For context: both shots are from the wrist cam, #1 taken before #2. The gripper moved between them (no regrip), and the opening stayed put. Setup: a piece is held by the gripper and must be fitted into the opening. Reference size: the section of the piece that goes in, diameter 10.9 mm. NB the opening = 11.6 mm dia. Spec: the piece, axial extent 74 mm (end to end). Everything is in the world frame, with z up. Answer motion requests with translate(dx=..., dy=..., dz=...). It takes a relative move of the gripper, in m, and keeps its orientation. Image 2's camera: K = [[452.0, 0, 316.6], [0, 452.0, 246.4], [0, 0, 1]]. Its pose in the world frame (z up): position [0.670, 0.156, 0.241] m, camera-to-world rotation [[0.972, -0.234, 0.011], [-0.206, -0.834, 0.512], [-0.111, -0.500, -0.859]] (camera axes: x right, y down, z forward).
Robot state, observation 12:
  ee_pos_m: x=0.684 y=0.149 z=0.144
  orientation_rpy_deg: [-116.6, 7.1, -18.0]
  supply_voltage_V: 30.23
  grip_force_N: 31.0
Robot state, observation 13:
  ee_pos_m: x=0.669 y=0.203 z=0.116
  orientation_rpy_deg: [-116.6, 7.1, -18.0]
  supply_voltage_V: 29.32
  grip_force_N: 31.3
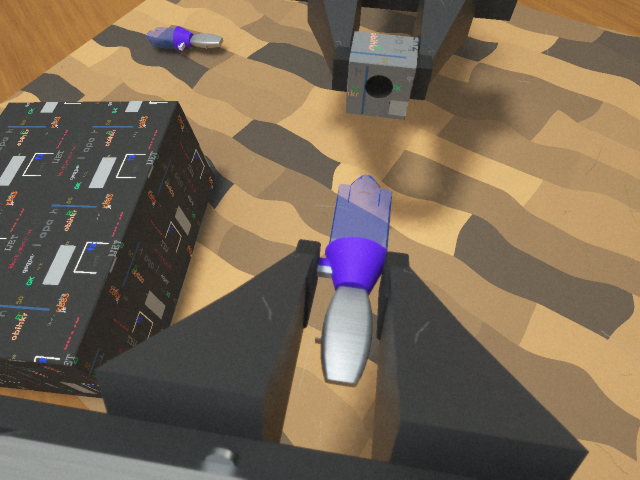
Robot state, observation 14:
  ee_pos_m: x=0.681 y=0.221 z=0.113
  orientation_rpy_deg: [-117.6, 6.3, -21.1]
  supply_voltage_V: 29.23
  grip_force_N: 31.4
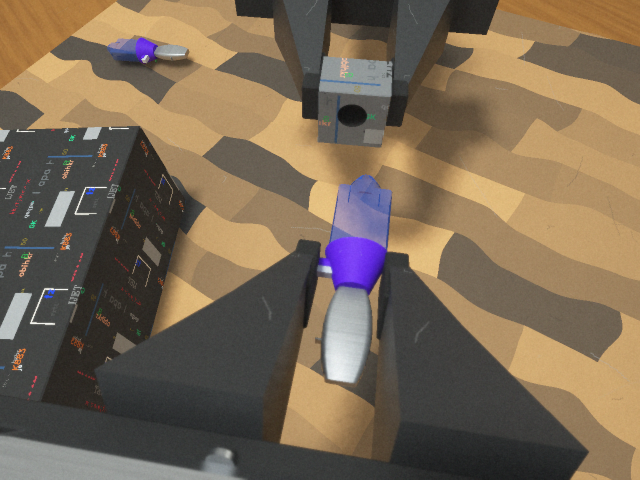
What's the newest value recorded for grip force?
31.4 N
